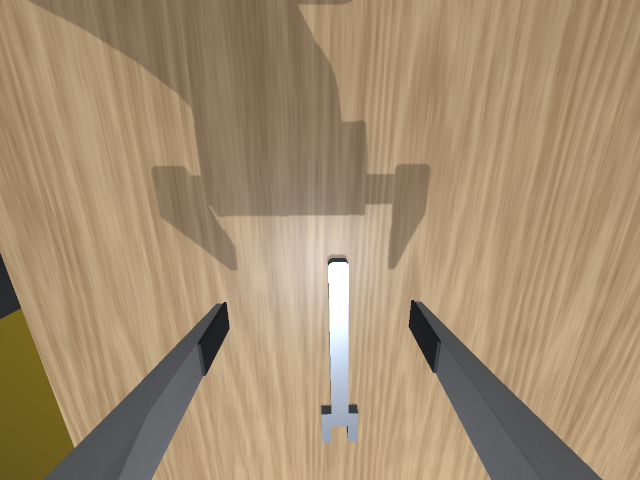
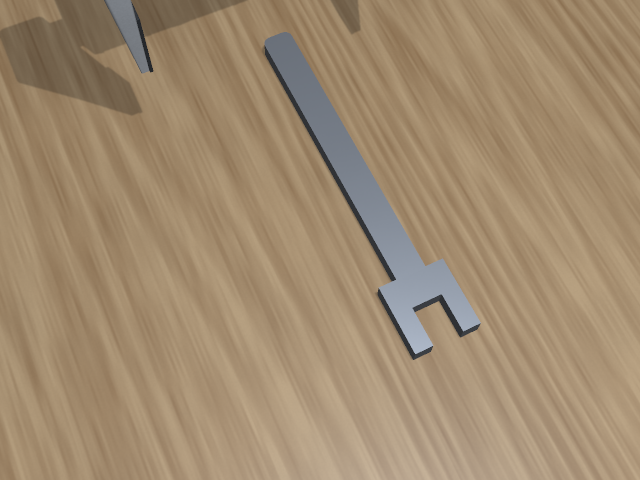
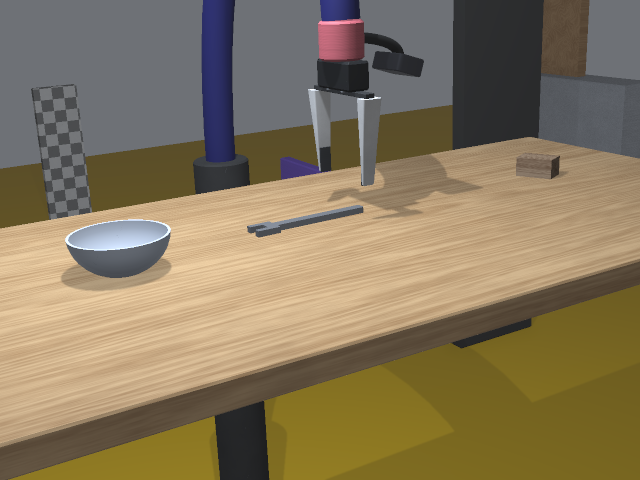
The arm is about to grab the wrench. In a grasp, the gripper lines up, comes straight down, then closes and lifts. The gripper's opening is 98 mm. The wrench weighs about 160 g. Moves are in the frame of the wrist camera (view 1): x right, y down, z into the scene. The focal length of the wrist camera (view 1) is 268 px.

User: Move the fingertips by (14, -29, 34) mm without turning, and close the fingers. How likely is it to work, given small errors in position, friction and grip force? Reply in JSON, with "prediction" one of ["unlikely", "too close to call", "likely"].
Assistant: {"prediction": "likely"}

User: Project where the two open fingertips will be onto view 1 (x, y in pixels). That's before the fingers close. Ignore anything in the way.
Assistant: (267, 257) and (414, 256)

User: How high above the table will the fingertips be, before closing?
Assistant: 5 mm
